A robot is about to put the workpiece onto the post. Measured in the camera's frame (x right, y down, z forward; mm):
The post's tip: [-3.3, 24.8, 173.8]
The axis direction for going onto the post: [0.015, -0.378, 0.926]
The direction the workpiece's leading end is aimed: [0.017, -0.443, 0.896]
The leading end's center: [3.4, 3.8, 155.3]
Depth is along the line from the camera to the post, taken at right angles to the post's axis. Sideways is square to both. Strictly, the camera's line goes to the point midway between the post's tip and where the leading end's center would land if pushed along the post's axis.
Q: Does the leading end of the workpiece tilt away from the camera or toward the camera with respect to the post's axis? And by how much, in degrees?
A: Toward, 4°
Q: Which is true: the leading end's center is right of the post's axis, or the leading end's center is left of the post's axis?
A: Right
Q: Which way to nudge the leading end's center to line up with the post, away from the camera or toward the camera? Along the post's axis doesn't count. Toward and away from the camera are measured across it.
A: Away
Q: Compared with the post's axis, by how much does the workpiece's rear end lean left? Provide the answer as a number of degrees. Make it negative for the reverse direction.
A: 0
